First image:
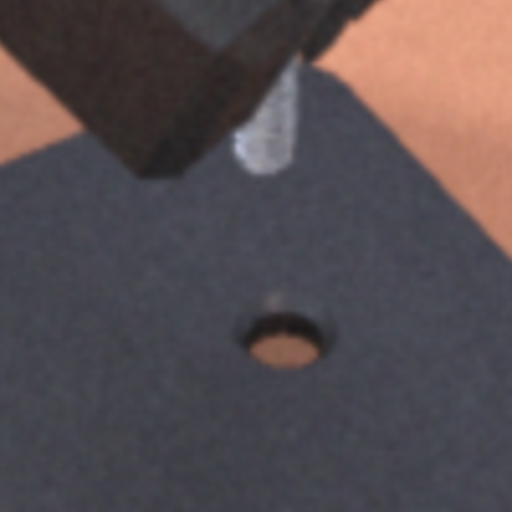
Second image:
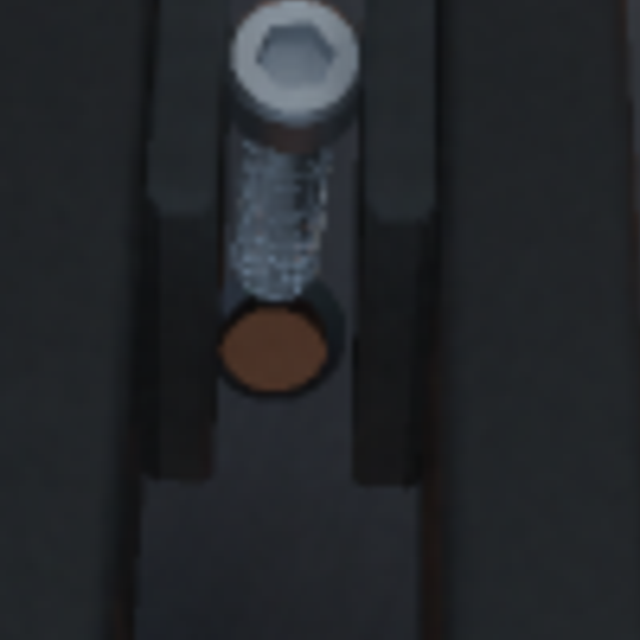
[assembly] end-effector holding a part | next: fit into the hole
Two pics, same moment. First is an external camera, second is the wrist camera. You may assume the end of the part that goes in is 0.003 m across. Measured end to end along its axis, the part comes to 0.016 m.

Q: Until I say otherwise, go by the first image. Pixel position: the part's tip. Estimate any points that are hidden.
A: (264, 154)
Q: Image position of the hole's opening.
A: (286, 329)
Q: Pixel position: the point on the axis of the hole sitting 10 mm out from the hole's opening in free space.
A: (294, 197)
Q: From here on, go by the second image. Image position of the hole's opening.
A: (274, 333)
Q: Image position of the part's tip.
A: (275, 264)
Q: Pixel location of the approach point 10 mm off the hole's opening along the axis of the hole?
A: (276, 231)
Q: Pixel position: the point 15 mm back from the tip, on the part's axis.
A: (293, 74)
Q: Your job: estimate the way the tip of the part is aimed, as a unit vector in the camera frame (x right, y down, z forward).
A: [-0.09, 0.43, 0.90]
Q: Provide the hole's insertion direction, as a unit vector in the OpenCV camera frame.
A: [-0.06, 0.40, 0.91]
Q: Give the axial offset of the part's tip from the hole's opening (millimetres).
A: 11.9 mm
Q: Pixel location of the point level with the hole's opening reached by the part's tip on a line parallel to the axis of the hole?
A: (272, 383)
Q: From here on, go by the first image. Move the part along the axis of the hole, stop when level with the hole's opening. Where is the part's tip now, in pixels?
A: (255, 312)
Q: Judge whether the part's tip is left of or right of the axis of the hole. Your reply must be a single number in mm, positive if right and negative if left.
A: -1.7
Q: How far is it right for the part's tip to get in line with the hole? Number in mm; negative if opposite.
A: 1.7
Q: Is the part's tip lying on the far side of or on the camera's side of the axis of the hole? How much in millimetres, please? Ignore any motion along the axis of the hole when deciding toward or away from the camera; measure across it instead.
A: Far side, 1.2 mm
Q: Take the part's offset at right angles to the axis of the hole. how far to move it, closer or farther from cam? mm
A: closer, 1.2 mm
